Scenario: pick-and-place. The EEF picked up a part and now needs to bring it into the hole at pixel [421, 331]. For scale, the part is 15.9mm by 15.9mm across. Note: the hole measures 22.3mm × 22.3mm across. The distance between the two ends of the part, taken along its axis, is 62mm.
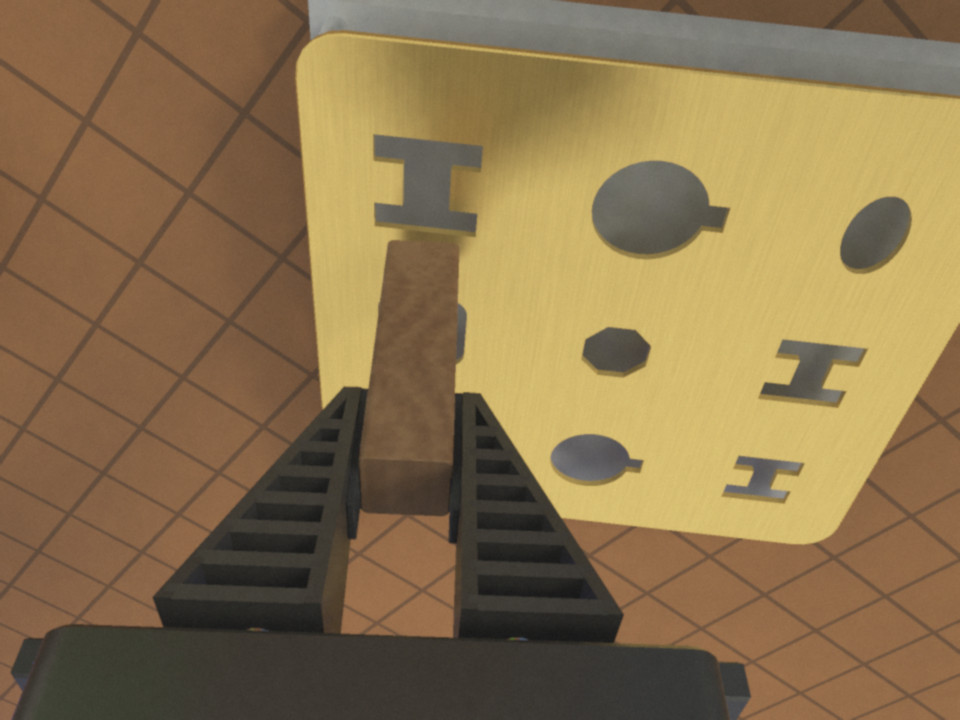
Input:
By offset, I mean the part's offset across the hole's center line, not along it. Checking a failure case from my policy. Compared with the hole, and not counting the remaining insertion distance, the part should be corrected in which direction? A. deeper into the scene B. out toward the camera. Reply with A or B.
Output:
A
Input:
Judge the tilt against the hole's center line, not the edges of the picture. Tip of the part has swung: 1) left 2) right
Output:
1
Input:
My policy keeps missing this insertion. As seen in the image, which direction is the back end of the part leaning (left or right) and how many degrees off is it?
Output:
Right, 5 degrees
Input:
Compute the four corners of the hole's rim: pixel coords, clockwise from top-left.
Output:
(377, 292), (468, 302), (463, 367), (378, 358)
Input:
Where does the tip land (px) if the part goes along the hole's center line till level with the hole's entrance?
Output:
(428, 246)
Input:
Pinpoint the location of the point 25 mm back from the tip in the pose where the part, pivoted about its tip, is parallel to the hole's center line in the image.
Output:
(406, 343)
